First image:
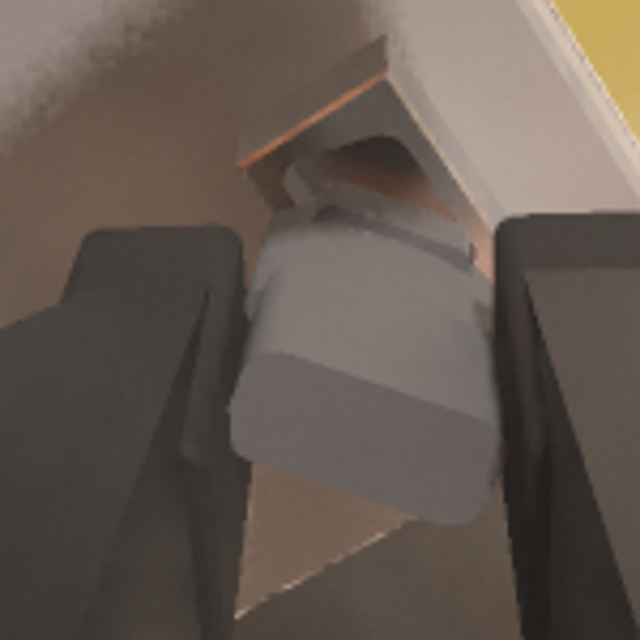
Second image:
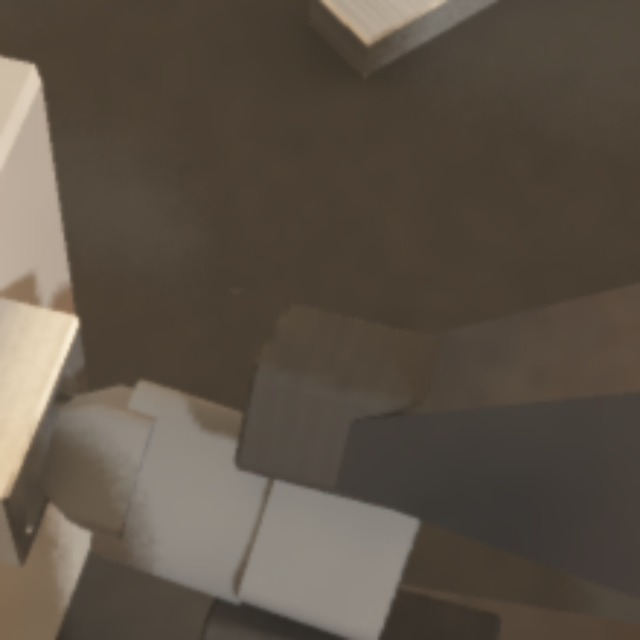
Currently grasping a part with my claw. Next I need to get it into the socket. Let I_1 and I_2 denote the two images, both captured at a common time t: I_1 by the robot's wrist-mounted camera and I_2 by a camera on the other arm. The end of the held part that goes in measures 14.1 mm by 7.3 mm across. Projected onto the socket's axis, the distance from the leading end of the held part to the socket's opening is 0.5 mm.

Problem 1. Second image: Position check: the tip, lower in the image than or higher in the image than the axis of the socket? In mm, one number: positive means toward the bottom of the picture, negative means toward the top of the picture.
0

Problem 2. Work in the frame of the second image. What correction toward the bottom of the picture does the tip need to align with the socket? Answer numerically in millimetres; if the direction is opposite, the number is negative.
0

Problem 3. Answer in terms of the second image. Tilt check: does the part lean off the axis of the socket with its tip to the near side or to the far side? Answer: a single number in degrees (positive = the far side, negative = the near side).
2.0

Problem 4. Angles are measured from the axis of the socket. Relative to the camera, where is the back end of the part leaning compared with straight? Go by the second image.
Toward the camera

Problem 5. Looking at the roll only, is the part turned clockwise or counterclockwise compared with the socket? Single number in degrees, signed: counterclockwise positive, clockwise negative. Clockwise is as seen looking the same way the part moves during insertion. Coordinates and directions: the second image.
37.0

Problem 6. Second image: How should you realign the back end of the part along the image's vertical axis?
Tilt it up

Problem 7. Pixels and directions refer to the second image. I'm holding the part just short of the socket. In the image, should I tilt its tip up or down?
Down
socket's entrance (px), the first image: x=387, y=227
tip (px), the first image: x=385, y=231
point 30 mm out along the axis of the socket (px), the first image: x=396, y=433
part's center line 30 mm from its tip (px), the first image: x=368, y=409
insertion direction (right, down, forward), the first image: [-0.02, -0.48, 0.87]
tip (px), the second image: x=56, y=447
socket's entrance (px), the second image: x=51, y=445
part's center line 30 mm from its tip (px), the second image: x=362, y=551
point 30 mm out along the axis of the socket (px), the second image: x=364, y=525
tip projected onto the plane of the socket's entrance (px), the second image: x=51, y=446
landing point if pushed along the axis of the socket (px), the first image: x=385, y=228
